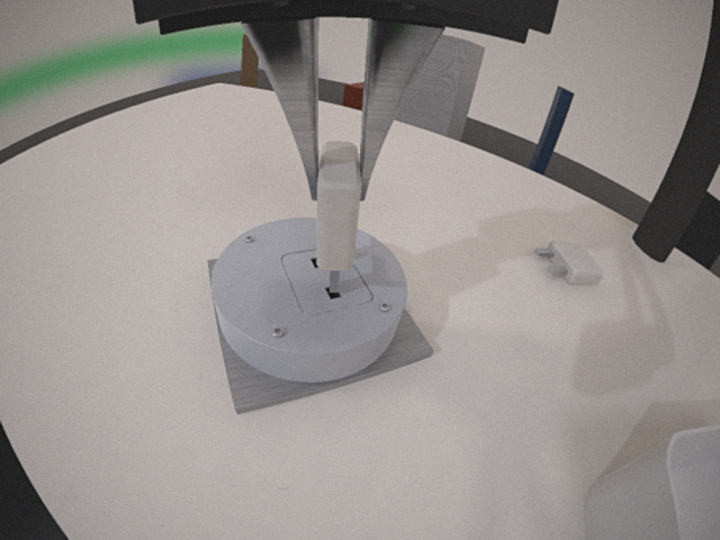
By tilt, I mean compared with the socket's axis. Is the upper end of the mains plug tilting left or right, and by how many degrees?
Left, 3 degrees
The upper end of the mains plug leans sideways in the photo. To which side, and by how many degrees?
Left, 3°
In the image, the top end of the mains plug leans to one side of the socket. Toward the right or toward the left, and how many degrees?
Toward the left, 3°
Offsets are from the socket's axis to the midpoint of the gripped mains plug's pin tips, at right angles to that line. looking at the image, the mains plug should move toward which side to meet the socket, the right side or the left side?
the left side
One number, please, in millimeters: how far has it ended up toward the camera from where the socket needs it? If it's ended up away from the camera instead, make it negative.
-2 mm
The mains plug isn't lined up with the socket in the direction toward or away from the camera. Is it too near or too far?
Too far
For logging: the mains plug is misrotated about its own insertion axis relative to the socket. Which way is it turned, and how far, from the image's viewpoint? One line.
clockwise 21 degrees
